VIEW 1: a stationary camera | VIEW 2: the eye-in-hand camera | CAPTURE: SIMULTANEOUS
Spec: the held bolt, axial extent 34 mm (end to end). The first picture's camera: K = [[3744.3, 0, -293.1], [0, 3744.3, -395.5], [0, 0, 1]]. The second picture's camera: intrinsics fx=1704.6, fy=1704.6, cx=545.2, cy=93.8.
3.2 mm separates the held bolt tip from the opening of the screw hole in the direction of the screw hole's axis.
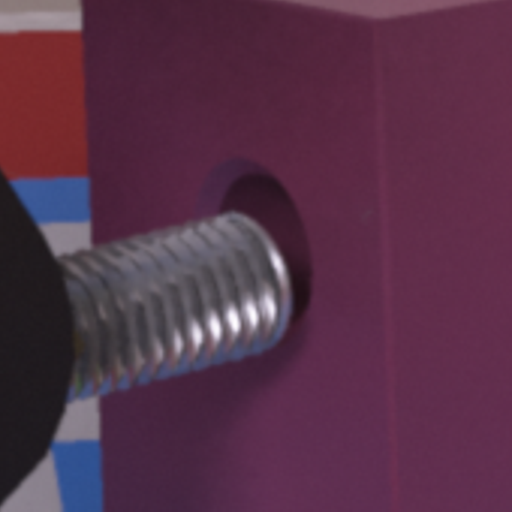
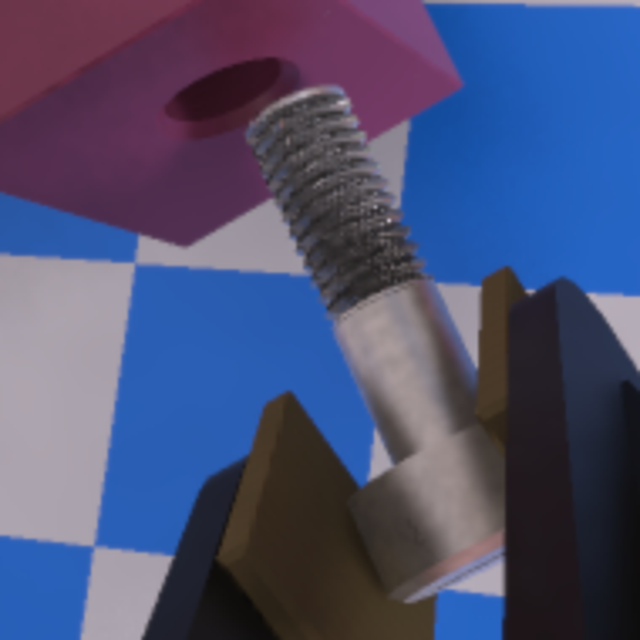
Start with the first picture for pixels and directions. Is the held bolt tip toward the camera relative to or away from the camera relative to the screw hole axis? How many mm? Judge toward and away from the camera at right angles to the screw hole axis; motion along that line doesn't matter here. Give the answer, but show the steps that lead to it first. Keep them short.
The first picture: tip at (250, 280), screw hole at (251, 253)
The second picture: tip at (293, 111), screw hole at (228, 100)
Let g be the gap along the axis, d the offset away from the first picture's camera, and s the offset downward in the first picture
s ≈ 1.5 mm
In the first picture it looks 0.4 mm out along the axis: 0.8 g + 0.59 d = 0.4
In the second picture it looks 3.9 mm across the axis (right is positive): -0.81 d + 0.58 s = 3.9
Solving: g = 3.3 mm, d = -3.7 mm
So: toward, 3.7 mm
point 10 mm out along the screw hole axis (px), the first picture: (110, 282)
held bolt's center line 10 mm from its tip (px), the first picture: (105, 318)
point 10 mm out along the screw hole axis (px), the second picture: (281, 219)
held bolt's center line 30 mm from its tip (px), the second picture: (472, 498)
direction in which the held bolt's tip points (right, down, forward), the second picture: [-0.44, -0.85, 0.29]
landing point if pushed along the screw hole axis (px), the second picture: (276, 73)
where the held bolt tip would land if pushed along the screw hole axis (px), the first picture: (295, 271)
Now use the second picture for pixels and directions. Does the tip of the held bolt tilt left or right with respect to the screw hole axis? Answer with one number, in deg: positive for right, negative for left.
0
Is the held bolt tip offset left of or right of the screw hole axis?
right
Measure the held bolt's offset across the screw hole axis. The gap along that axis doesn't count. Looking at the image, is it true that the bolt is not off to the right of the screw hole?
No
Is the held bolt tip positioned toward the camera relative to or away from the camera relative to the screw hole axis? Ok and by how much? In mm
toward, 0.9 mm
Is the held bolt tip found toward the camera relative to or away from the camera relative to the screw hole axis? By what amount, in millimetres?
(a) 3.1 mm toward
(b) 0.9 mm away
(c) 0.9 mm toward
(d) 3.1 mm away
c
